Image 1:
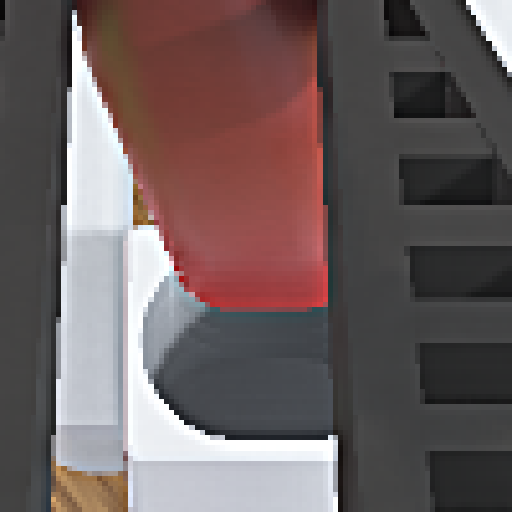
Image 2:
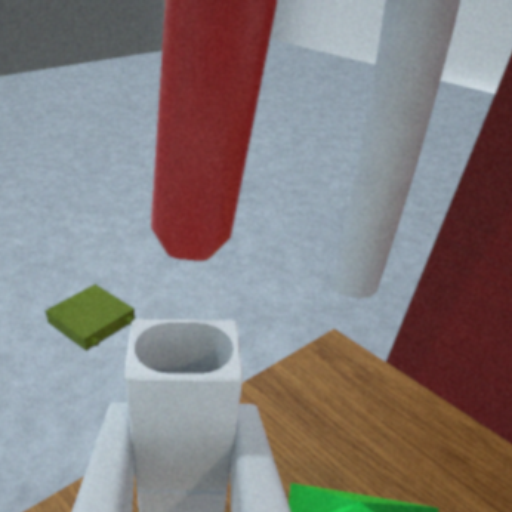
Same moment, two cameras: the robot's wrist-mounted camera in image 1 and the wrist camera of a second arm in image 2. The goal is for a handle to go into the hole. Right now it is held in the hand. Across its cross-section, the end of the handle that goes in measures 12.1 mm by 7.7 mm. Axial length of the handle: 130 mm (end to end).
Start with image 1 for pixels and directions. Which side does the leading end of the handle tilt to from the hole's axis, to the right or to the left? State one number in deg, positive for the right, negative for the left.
6
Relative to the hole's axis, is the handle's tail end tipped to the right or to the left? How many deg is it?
Left, 6°
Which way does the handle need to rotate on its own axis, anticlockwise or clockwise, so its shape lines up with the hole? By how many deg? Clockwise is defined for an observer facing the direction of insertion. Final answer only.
0°
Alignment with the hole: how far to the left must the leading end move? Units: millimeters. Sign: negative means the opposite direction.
-1
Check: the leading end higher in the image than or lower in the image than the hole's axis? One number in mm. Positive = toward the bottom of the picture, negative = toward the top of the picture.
0
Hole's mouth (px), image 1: (275, 340)
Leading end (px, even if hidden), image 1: (275, 263)
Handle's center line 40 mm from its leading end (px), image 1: (216, 65)
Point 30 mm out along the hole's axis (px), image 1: (287, 222)
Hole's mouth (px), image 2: (183, 346)
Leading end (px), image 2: (188, 251)
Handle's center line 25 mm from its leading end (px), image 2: (212, 69)
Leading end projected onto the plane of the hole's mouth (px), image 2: (186, 347)
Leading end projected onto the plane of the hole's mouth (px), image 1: (268, 338)
